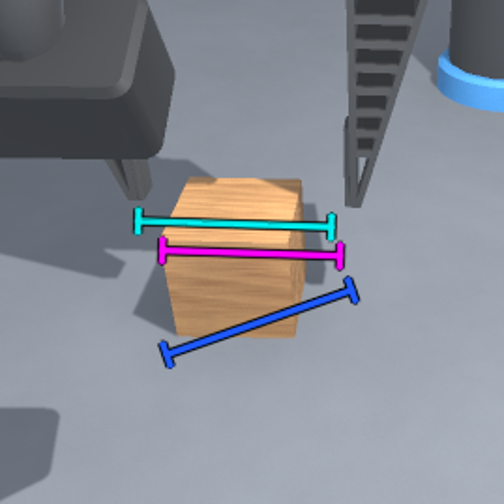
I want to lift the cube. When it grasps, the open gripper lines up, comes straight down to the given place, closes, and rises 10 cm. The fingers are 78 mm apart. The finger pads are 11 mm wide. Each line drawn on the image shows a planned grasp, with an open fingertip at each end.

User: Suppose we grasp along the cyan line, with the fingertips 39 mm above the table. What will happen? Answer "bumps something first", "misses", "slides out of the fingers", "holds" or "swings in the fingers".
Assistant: holds
